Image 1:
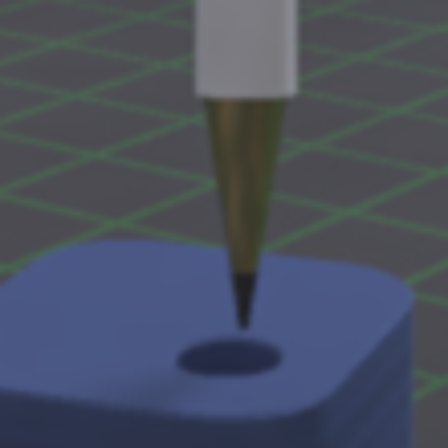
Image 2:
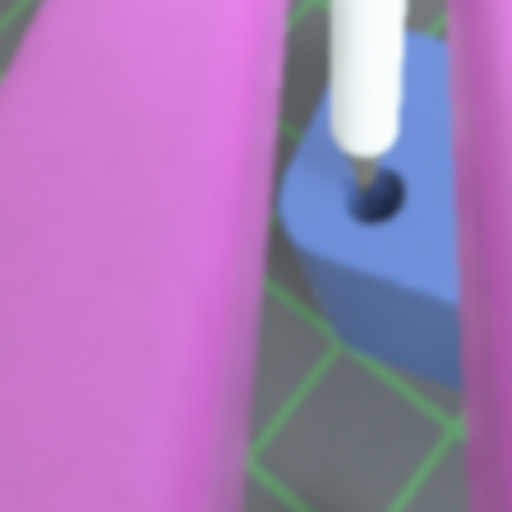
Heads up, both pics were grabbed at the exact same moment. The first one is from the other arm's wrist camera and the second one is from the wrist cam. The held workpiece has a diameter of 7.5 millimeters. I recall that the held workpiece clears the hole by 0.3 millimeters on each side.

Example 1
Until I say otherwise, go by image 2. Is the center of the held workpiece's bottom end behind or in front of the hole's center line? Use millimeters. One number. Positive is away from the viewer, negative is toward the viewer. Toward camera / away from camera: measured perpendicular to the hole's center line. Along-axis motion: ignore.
-0.8
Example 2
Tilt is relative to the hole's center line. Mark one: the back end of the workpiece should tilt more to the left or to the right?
left
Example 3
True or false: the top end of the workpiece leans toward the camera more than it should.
True
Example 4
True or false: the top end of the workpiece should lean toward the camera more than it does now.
False
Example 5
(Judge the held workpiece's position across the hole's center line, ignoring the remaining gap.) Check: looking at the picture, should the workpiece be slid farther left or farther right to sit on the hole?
Farther right
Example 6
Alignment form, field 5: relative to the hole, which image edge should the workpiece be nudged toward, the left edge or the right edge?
Right edge
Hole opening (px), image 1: (227, 356)
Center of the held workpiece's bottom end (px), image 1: (243, 329)
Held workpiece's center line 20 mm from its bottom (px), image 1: (245, 63)
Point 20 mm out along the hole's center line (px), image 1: (227, 101)
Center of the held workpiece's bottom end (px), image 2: (363, 193)
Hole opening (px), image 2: (373, 193)
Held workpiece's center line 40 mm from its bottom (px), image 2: (366, 26)
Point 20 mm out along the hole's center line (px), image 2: (347, 116)
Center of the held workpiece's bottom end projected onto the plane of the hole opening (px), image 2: (366, 202)
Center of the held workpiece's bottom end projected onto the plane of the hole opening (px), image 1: (243, 360)
